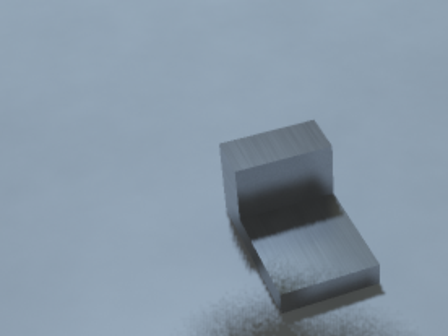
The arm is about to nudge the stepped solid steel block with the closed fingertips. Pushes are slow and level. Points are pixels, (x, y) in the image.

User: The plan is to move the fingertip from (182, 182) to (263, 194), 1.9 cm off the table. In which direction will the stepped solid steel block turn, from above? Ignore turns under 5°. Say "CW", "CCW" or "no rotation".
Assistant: CW
